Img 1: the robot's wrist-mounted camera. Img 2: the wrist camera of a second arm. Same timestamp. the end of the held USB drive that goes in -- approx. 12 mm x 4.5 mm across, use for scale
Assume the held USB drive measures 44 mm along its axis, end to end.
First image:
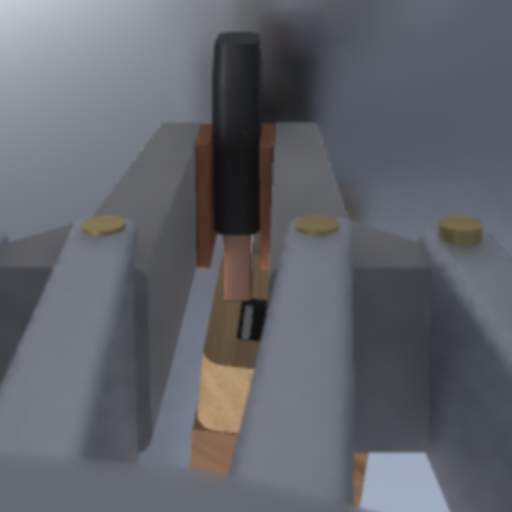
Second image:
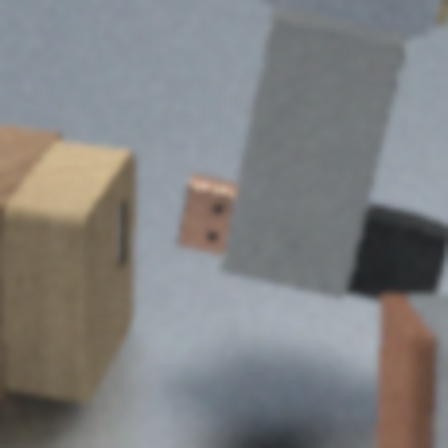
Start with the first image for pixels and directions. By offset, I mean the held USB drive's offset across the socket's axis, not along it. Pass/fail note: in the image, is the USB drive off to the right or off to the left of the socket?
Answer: Off to the left
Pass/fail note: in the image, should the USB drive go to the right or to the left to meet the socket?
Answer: To the right
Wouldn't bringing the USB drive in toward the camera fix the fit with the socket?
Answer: No
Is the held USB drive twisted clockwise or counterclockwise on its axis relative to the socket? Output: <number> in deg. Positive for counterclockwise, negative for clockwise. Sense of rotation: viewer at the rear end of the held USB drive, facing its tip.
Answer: 1.9
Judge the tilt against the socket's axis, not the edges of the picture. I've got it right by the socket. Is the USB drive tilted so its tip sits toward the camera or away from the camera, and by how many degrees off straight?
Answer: Tip toward the camera, 9.2°
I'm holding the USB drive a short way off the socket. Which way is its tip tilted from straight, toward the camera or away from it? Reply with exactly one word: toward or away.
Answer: toward
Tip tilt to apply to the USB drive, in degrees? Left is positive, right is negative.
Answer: +6.0°
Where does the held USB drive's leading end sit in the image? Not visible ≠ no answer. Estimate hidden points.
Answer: [239, 285]
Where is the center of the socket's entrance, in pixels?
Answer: [252, 318]
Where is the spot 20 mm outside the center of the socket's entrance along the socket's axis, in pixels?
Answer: [263, 222]
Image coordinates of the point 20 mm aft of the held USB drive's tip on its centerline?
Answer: [238, 174]
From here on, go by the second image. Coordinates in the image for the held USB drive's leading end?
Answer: [183, 208]
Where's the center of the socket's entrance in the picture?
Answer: [122, 234]
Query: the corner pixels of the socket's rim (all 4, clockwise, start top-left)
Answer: [126, 195], [126, 260], [118, 274], [118, 207]
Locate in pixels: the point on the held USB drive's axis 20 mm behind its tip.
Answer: [301, 235]
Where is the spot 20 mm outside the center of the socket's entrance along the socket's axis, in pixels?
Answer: [238, 250]
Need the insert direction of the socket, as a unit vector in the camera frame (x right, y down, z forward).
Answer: [-0.95, -0.11, 0.28]
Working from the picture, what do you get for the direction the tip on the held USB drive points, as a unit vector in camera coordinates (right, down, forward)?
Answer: [-0.97, -0.21, 0.12]
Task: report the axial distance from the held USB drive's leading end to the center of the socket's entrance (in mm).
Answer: 9.9
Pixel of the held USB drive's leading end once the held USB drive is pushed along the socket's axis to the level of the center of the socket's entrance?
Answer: [127, 201]
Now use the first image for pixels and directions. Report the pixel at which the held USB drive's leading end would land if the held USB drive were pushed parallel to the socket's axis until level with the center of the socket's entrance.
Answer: [234, 334]
